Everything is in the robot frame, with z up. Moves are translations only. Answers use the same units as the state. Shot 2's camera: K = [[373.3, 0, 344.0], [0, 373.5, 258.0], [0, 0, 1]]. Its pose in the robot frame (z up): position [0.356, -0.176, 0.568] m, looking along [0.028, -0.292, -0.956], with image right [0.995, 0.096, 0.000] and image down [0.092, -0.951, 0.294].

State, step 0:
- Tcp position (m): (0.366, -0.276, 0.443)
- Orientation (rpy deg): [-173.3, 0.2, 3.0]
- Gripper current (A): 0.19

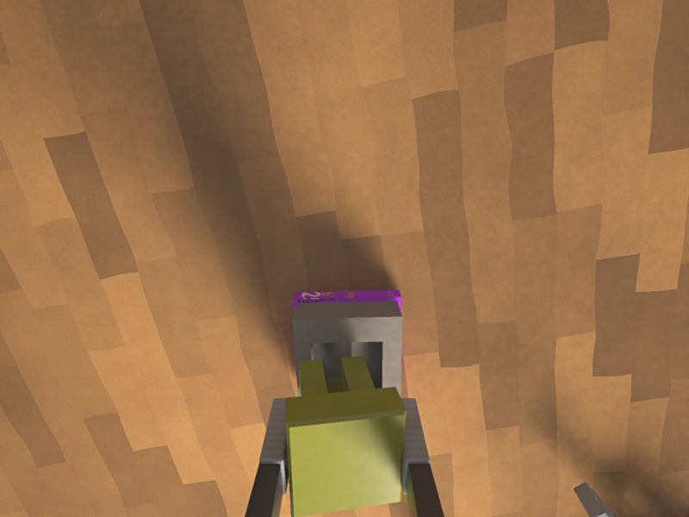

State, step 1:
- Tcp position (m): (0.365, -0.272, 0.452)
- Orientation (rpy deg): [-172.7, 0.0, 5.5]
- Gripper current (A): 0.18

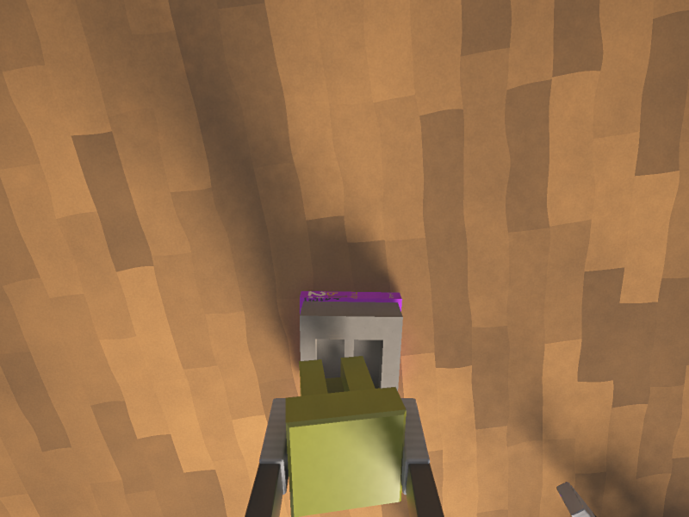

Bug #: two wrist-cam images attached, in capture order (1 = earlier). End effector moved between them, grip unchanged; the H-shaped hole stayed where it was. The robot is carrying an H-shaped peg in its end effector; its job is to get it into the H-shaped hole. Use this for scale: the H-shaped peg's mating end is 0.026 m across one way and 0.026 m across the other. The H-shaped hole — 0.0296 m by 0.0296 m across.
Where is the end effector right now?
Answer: (0.365, -0.272, 0.452)

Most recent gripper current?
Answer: 0.18 A
